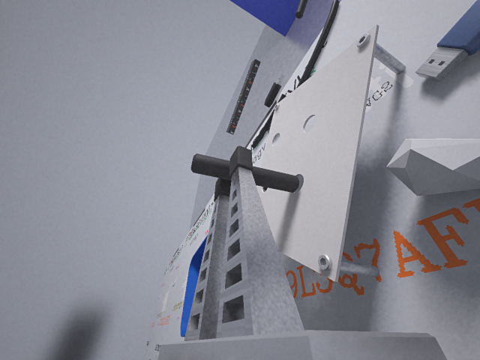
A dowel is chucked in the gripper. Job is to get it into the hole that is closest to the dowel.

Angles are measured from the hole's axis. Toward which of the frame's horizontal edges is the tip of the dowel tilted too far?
Toward the top edge
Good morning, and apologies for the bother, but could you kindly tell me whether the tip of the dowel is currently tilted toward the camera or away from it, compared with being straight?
Toward
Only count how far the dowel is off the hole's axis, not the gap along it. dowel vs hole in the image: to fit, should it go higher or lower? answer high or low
high
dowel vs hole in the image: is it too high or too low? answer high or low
low
